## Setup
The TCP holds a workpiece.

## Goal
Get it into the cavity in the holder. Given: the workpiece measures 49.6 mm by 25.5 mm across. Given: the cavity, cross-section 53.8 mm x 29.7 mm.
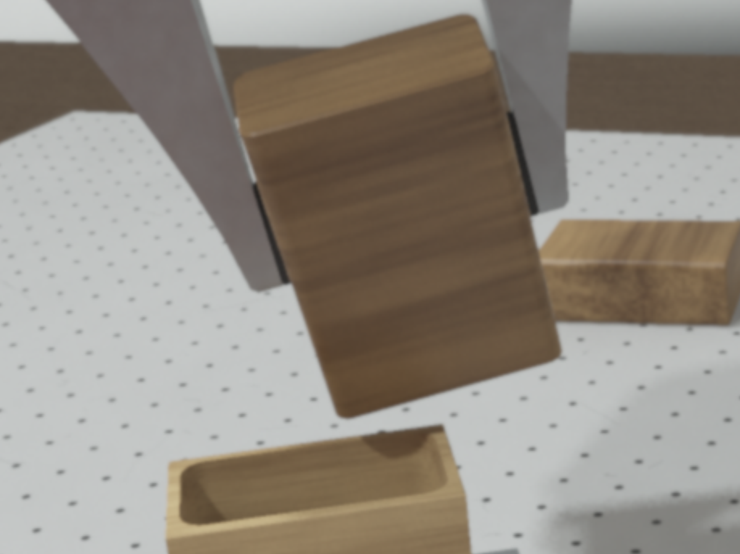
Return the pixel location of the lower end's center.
(442, 356)
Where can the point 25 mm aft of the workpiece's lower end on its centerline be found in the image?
(416, 264)
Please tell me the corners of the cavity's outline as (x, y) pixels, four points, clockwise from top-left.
(180, 464), (433, 429), (451, 489), (178, 529)
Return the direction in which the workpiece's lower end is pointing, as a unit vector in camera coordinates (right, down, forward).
[0.20, 0.80, 0.57]
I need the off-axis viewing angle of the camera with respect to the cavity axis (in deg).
64 degrees
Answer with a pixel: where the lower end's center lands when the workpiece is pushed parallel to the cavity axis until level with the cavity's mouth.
(448, 416)
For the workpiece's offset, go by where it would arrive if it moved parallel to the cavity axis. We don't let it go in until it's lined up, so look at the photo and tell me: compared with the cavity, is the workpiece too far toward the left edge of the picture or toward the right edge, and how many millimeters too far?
Toward the right edge, 30 mm
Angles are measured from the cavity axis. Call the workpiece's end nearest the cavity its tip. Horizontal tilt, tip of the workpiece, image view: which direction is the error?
Right
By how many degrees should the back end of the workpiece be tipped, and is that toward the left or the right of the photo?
9°, toward the right.
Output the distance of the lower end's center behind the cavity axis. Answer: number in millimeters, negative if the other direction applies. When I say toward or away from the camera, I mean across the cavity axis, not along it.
22
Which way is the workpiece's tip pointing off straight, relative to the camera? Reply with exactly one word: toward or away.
away
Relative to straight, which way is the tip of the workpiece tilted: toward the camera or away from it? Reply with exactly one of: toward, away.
away
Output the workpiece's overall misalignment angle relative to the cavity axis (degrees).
18 degrees
